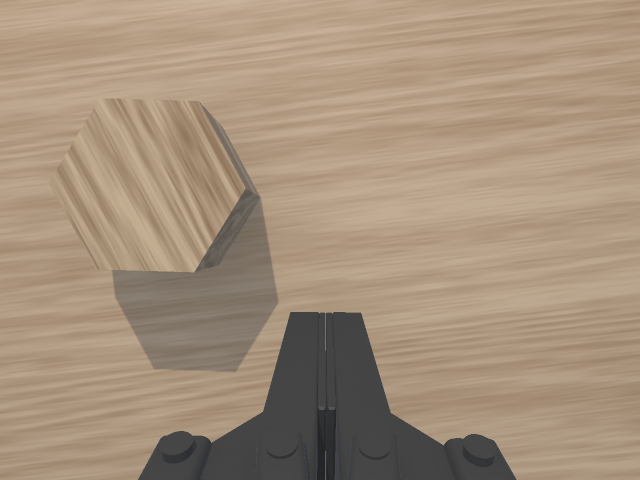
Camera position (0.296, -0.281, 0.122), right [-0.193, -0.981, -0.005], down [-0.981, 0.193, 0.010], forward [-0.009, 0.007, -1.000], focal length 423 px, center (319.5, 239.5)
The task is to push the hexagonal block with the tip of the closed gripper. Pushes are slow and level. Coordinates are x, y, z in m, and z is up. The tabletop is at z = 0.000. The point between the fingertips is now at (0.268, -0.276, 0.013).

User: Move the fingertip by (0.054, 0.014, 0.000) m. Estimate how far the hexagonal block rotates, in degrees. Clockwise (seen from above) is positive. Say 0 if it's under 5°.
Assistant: -32

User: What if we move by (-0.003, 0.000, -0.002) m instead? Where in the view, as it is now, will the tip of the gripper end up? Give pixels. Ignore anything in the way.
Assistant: (327, 355)

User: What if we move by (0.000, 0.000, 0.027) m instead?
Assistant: (326, 386)

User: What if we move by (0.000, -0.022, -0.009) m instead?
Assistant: (402, 324)
